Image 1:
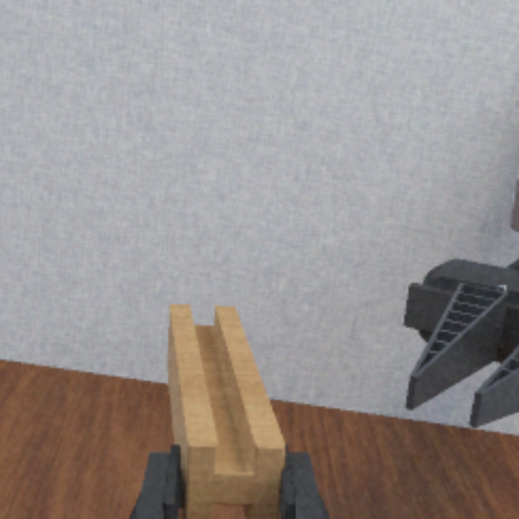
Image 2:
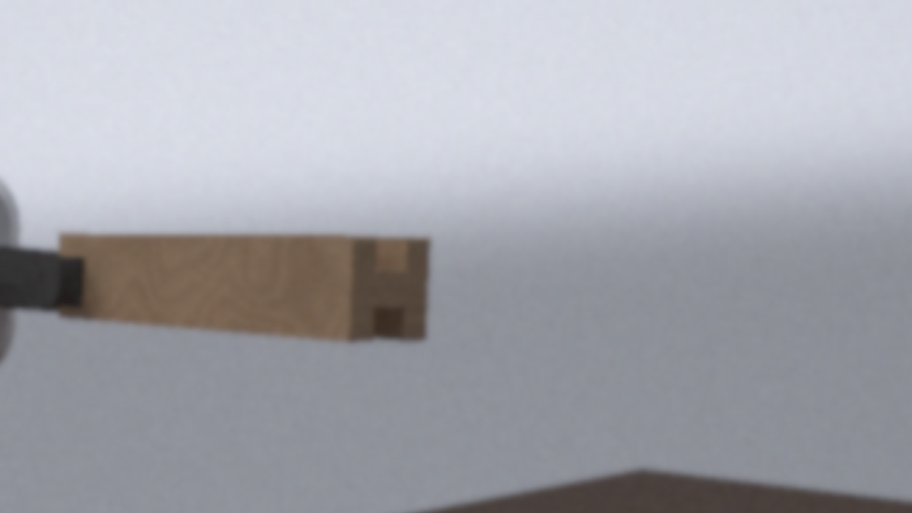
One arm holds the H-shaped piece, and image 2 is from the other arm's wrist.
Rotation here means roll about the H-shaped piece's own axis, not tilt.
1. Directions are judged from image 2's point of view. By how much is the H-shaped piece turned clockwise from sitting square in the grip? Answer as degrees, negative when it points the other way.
-4

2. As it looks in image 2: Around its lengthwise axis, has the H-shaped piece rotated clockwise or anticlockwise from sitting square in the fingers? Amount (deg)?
4° anticlockwise

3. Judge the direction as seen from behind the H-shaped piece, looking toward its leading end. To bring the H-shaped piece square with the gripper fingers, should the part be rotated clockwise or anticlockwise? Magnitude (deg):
4° anticlockwise

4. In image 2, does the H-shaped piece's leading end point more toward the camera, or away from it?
Toward
